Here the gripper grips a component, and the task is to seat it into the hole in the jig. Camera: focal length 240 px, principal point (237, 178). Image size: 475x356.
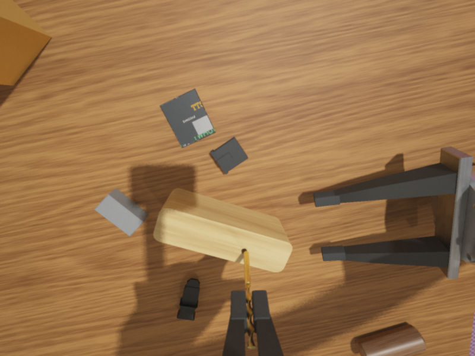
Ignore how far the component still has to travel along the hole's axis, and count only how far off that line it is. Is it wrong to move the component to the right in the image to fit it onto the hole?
Yes
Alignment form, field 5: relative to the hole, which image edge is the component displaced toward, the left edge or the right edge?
Right edge
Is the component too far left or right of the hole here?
right
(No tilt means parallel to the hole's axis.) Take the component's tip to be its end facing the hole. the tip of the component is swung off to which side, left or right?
right
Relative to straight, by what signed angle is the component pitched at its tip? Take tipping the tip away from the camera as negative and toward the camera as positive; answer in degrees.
+2°
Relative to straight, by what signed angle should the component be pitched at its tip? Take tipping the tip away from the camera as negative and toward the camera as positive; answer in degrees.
-2°
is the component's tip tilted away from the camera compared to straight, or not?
no
